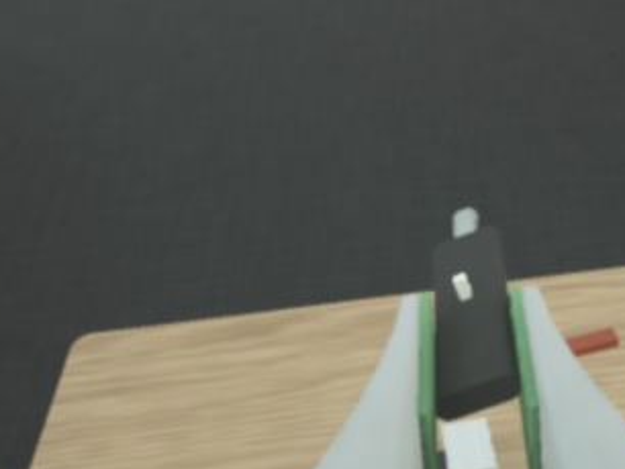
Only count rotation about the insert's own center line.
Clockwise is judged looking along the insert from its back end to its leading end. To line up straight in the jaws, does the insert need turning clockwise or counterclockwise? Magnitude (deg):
Clockwise, 17°

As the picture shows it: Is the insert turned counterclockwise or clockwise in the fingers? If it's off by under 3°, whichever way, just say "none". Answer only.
Counterclockwise
